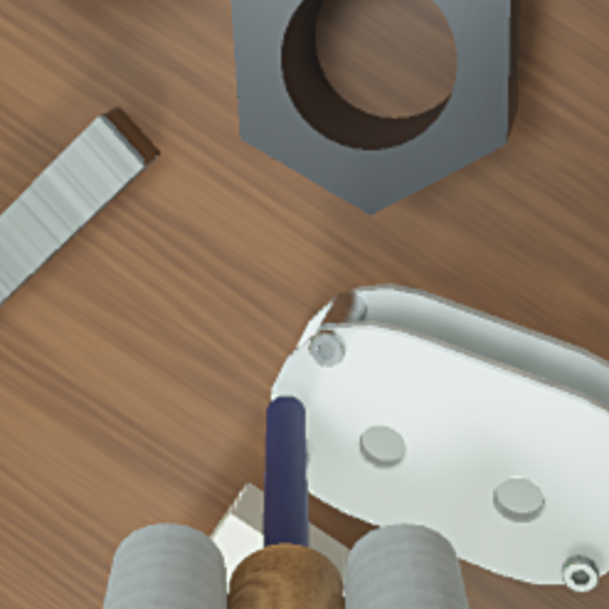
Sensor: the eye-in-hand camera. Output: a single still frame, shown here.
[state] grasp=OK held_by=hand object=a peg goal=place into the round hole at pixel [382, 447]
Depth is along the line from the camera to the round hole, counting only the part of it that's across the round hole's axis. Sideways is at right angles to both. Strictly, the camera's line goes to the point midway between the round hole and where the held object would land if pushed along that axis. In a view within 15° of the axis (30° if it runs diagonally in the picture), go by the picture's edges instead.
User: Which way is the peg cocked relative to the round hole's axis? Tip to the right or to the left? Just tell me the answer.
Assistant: left
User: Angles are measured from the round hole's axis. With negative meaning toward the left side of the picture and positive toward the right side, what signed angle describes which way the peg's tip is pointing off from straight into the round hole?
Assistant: -16°
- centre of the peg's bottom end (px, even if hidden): (285, 409)
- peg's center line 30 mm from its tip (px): (285, 560)
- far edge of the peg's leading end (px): (281, 420)
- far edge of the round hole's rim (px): (373, 465)
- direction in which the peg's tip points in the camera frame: [0.00, -0.41, 0.91]
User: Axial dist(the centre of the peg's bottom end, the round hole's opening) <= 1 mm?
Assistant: yes
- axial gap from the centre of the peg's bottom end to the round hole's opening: 0.7 mm
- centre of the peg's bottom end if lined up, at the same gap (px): (381, 449)
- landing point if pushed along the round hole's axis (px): (287, 406)
